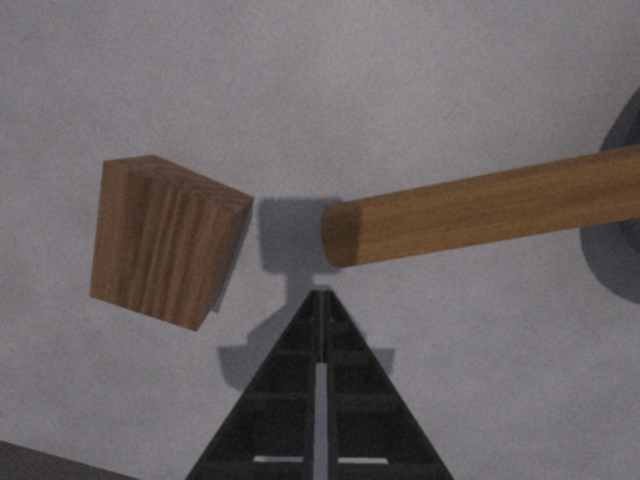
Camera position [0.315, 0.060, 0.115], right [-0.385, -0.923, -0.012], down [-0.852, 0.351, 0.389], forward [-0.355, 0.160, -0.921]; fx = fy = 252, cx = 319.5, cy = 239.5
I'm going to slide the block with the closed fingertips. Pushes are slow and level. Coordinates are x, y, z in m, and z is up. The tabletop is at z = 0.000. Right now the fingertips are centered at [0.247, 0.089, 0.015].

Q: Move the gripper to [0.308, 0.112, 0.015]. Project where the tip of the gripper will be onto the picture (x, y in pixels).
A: [212, 204]

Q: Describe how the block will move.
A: It slides, and turns counterclockwise by about 30° (seen from above).

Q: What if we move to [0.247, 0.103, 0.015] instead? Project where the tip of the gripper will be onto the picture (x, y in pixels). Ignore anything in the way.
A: [295, 310]

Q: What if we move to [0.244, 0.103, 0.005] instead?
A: [300, 302]

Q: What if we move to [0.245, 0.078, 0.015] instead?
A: [345, 297]
